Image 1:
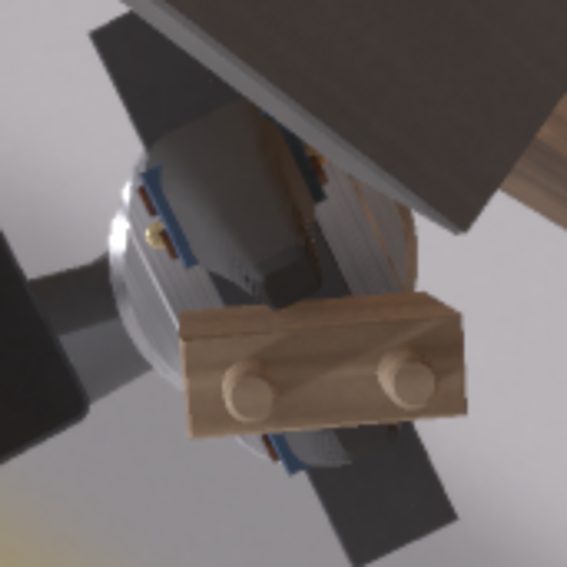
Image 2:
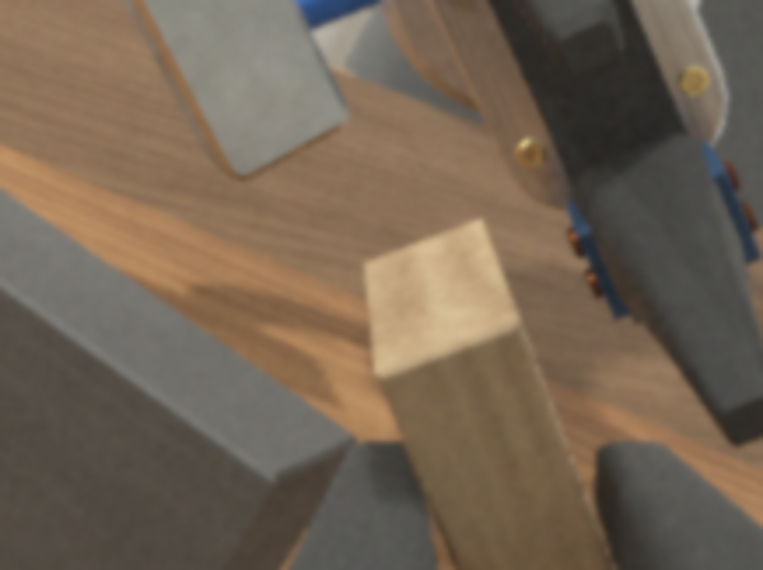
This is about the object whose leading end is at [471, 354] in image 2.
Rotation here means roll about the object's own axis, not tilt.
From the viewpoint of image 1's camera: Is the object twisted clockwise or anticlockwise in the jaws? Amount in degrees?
clockwise, 22°

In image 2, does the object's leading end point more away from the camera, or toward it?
away

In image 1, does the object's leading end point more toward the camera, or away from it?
toward

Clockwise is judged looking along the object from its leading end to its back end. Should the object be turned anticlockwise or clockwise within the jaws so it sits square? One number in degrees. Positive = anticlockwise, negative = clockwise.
22
